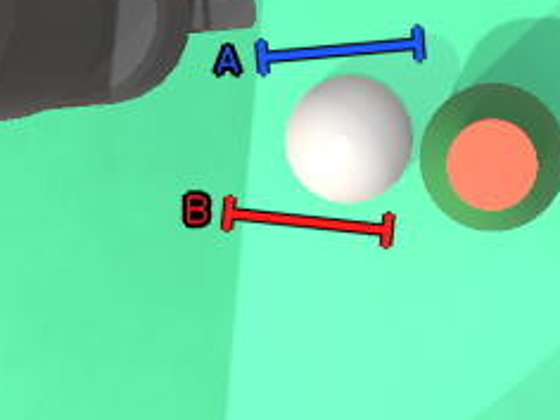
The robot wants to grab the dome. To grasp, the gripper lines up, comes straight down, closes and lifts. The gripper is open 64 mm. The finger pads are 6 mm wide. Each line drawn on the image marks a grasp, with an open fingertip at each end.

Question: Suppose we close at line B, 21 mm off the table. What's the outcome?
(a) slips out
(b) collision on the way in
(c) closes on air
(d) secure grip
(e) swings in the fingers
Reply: c
